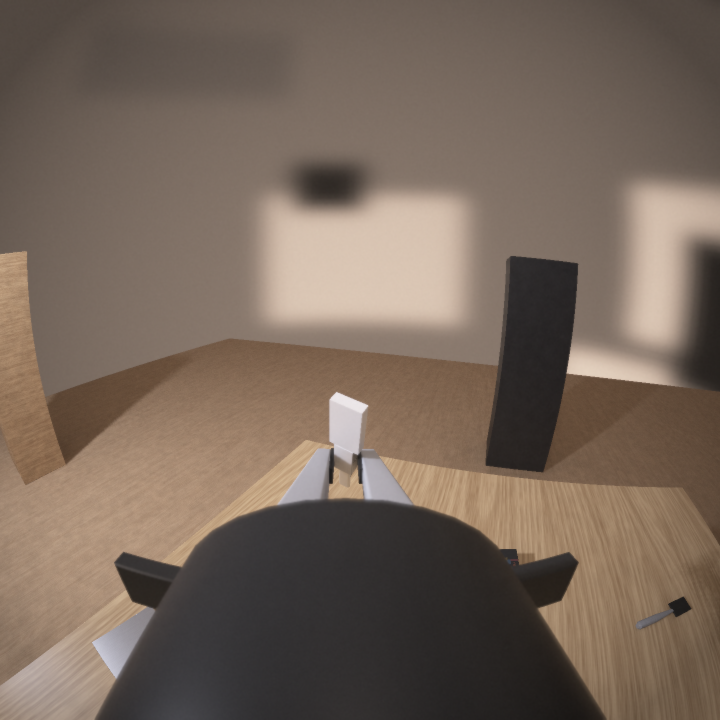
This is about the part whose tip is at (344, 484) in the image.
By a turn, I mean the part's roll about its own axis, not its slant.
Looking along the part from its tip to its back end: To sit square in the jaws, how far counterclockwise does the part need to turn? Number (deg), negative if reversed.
-30

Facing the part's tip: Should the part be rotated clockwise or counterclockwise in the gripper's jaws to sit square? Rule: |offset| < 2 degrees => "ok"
Clockwise

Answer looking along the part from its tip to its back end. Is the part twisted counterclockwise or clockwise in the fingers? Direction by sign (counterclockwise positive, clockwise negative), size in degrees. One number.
30

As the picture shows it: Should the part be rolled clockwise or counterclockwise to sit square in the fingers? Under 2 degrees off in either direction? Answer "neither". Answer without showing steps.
Counterclockwise
